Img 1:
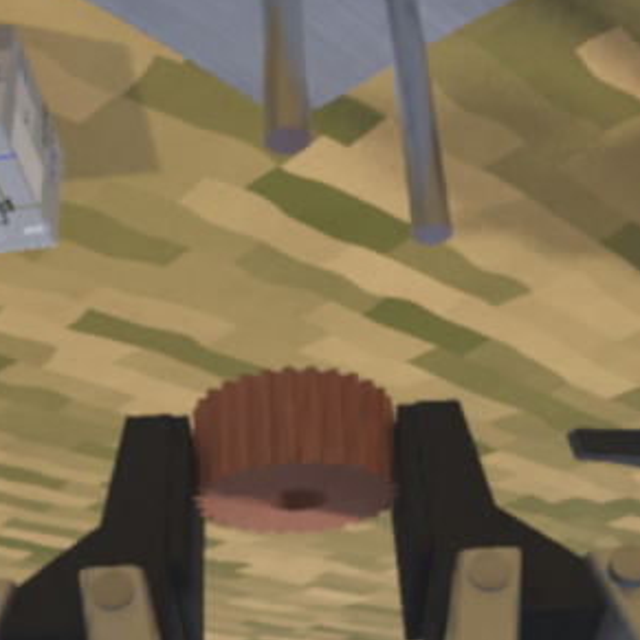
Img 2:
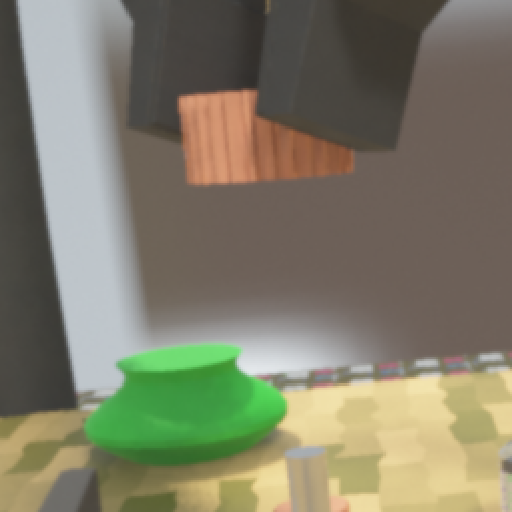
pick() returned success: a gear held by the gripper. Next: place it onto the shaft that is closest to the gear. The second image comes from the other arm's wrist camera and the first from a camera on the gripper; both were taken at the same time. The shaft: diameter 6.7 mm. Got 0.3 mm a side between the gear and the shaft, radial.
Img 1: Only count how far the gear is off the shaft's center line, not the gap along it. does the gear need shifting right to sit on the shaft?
yes
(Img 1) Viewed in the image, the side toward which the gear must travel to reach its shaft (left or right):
Right
